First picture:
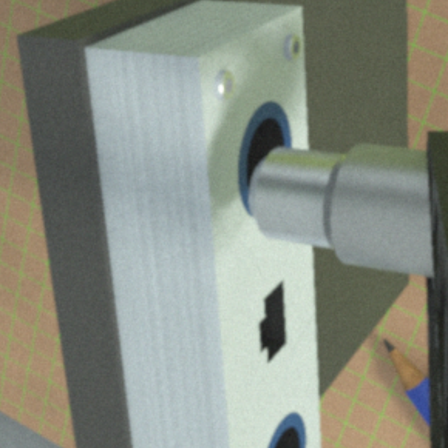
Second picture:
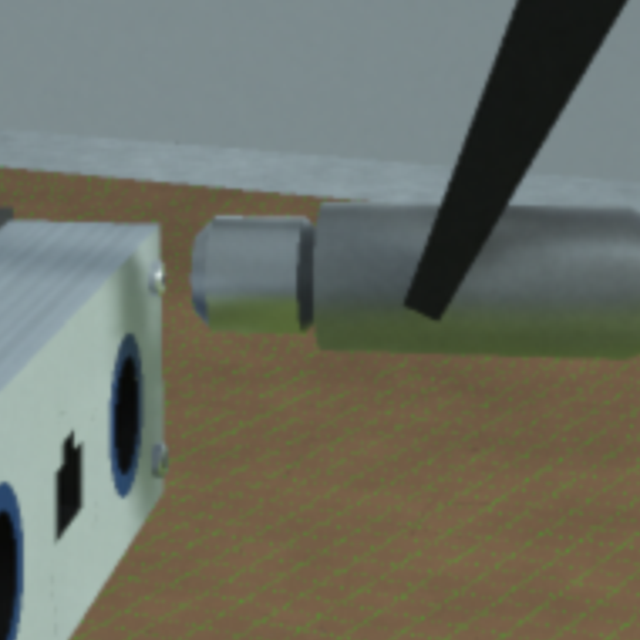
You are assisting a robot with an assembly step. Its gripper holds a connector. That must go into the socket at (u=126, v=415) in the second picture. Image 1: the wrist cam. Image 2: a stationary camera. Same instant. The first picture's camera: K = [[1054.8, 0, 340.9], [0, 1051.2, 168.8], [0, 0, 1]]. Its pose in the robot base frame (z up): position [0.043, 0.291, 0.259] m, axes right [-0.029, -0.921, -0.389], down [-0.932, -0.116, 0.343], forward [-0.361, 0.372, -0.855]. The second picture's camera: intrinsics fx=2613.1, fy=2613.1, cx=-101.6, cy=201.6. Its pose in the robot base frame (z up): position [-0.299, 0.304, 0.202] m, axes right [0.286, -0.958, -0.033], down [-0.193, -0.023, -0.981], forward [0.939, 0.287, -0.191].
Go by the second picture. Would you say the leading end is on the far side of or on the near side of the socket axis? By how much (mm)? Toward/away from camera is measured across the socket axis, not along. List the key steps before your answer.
The second picture: leading end at (198, 273), socket at (126, 415)
The first picture: leading end at (264, 191), socket at (266, 160)
Let g be the gap along the axis, d the offset away from the second picture's camera, and s the offset downward in the second picture
s ≈ -16.4 mm
In the second picture it looks 7.4 mm out along the axis: 0.98 g + 0.2 d + 0.01 s = 7.4
In the first picture it looks 4.4 mm across the axis (down is positive): -0.99 d - 0.15 s = 4.4
Solving: g = 8.1 mm, d = -2.0 mm
Final answer: 2.0 mm to the near side

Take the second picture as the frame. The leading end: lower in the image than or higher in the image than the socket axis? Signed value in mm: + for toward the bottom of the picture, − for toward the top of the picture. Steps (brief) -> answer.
Leading end at (198, 273), socket at (126, 415)
Gap along the axis ≈ 8.1 mm
Pushed straight in, it lands at (127, 271)
Its miss has a component of 143.8 px toward the top of the picture
Scale that way ≈ 8.77 px/mm
Offset = 143.8 / 8.77 = 16.4 mm
Final answer: -16.4

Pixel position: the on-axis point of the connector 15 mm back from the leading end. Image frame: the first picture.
(362, 204)

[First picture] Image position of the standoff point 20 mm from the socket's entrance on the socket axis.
(384, 175)

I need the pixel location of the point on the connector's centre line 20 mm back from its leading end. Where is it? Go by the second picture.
(376, 277)

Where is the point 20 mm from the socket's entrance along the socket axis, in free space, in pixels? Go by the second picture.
(301, 423)

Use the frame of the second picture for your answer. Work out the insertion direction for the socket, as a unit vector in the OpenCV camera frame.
[-0.96, -0.02, 0.29]

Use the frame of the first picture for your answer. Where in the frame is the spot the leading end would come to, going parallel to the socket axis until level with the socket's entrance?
(214, 184)

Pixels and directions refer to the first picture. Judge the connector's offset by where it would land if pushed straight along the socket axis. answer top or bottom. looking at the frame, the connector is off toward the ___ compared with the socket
bottom

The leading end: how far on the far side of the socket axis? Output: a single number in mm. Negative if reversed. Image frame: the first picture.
-15.9

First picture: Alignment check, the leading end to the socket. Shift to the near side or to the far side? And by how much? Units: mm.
15.9 mm to the far side
